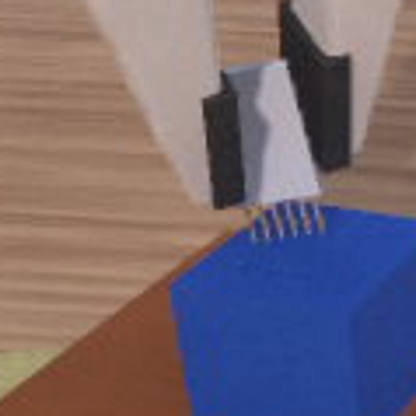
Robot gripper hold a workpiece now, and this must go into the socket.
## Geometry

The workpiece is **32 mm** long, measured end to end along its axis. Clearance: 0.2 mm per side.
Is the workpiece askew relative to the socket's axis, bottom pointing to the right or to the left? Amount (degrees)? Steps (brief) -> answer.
Bottom at (289, 236)
30 mm back along its center line: (244, 78)
If it were straight, that would be at (270, 76)
The difference has a component of 26.1 px to the left
At about 5.88 px/mm, that's 26.1 / 5.88 = 4.4 mm
Its back end leans asin(4.4 / 30) = 8° that way, so its bottom points to the right
=> right, 8°

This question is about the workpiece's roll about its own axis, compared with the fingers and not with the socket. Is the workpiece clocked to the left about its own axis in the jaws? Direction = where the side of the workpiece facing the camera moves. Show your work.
Across its bottom, its midline runs from (253, 241) to (324, 231)
Square in the fingers, that would run from (255, 248) to (322, 224)
So it's rolled about 31° to the left
=> yes

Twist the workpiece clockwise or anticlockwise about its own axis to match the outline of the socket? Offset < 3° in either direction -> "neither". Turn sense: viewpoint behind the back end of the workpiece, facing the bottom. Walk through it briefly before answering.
Across its bottom, its midline runs from (253, 241) to (324, 231)
Matched to the socket, that would run from (258, 236) to (321, 236)
So it's rolled about 20° anticlockwise
=> clockwise

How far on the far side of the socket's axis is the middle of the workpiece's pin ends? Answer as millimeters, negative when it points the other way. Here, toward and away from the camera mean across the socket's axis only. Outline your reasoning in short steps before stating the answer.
Bottom at (289, 236), socket at (277, 270)
Gap along the axis ≈ 1.2 mm
Pushed straight in, it lands at (290, 242)
Its miss has a component of 26.9 px further from the camera
Scale that way ≈ 2.29 px/mm
Offset = 26.9 / 2.29 = 11.7 mm
=> 11.7

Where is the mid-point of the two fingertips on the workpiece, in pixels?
(265, 157)

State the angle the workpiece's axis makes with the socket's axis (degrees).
9°
